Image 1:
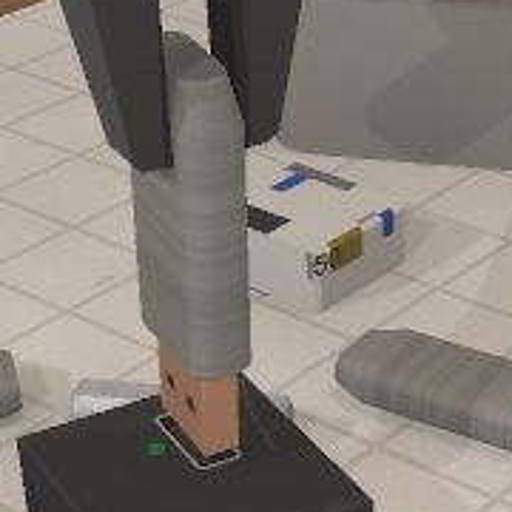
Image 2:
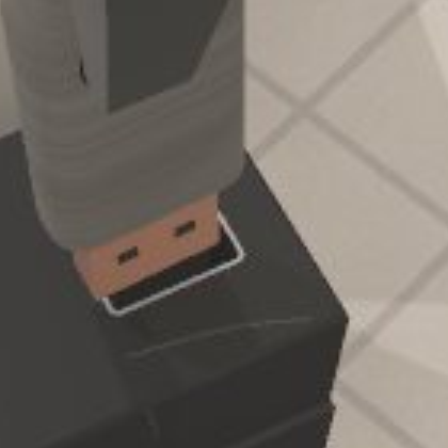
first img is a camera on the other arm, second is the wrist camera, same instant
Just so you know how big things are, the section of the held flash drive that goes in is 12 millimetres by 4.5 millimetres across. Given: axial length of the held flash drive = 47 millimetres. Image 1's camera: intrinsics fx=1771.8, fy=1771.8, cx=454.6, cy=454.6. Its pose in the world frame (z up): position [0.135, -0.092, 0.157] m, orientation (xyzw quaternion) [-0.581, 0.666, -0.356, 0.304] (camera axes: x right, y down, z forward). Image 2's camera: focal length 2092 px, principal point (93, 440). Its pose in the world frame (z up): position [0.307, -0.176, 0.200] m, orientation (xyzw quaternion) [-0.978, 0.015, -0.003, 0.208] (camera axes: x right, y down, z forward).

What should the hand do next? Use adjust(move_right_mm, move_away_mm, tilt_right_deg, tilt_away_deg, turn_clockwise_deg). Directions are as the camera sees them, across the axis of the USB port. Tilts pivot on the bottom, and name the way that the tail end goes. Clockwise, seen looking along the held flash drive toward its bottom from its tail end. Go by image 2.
adjust(1.7, 0.6, 3, 2, 0)
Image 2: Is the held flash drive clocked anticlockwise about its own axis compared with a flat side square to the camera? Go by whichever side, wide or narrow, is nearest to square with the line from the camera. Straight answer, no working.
Yes
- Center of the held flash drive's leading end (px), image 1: (200, 425)
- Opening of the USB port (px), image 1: (197, 437)
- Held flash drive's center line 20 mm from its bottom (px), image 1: (192, 282)
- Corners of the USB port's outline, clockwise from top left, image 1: (156, 419), (193, 407), (239, 455), (201, 468)
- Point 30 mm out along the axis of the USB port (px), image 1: (177, 212)
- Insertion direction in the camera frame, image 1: [-0.01, 0.83, 0.56]
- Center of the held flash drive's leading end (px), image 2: (146, 252)
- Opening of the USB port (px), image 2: (165, 262)
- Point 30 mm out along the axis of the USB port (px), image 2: (177, 67)
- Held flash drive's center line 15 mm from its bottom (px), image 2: (139, 166)
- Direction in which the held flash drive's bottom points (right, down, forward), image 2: [0.06, 0.38, 0.92]
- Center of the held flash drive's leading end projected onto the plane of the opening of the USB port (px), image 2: (145, 267)
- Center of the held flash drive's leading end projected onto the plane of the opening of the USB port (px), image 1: (201, 444)
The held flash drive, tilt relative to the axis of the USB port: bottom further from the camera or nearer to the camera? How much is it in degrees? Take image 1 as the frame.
3.6 deg further
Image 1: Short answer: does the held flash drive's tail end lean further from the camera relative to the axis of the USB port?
No
